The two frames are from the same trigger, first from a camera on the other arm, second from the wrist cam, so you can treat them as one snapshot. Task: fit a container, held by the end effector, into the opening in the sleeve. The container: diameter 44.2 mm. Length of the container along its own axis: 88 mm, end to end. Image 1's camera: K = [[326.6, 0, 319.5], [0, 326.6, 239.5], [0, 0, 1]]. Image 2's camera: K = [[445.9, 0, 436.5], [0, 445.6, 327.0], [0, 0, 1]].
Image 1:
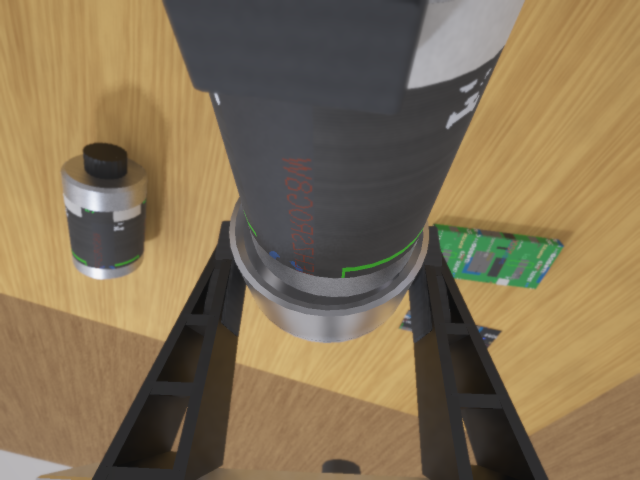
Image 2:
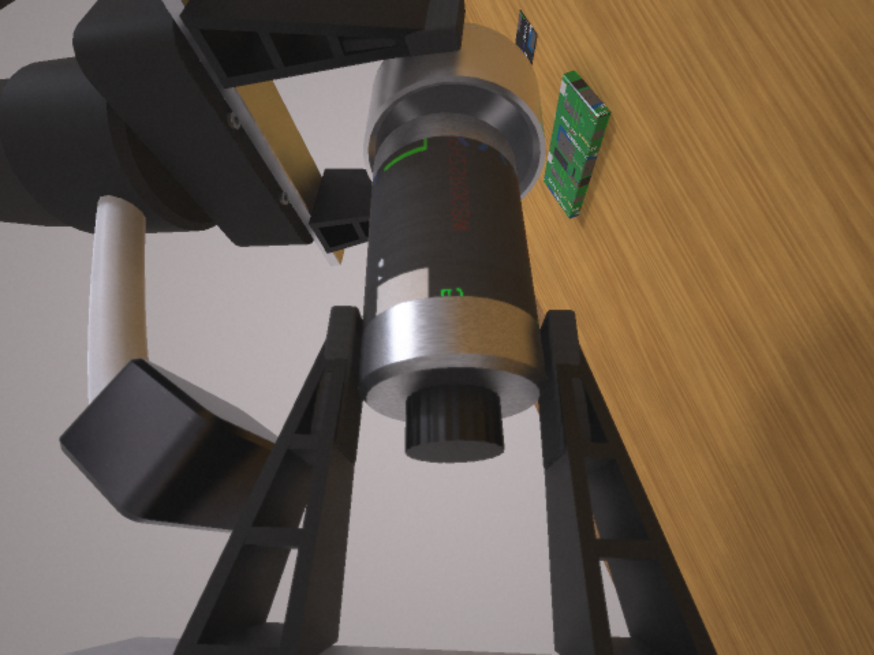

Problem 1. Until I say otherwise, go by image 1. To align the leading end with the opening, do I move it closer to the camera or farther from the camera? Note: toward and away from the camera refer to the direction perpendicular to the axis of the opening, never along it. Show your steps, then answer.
Image 1: leading end at (333, 226), opening at (328, 220)
Image 2: leading end at (444, 171), opening at (453, 162)
Let g be the gap along the axis, d the offset away from image 1's camera, and s the offset to the right in image 1
s ≈ 1.4 mm
In image 1 it looks -1.6 mm out along the axis: 0.57 g + 0.82 d - 0.01 s = -1.6
In image 2 it looks 2.5 mm out along the axis: 0.66 g - 0.11 d + 0.74 s = 2.5
Solving: g = 1.7 mm, d = -3.1 mm
Answer: Farther
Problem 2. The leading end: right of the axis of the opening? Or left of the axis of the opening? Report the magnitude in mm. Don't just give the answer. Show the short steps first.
Leading end at (333, 226), opening at (328, 220)
Gap along the axis ≈ 1.7 mm
Pushed straight in, it lands at (333, 229)
Its miss has a component of 4.9 px right
Scale that way ≈ 3.53 px/mm
Offset = 4.9 / 3.53 = 1.4 mm
Answer: 1.4 mm right
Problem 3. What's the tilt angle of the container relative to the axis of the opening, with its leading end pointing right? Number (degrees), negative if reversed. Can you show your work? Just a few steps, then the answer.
Leading end at (333, 226)
30 mm back along its center line: (339, 136)
If it were straight, that would be at (337, 141)
The difference has a component of 1.1 px right
At about 5.03 px/mm, that's 1.1 / 5.03 = 0.2 mm
Its back end leans asin(0.2 / 30) = 0° that way
Answer: 0
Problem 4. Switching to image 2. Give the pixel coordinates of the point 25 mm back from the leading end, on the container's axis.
(446, 232)
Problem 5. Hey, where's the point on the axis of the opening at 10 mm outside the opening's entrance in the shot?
(453, 186)
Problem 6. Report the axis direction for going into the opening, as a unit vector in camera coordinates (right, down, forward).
[0.03, -0.88, 0.48]
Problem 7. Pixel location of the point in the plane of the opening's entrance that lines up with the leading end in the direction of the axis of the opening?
(444, 167)
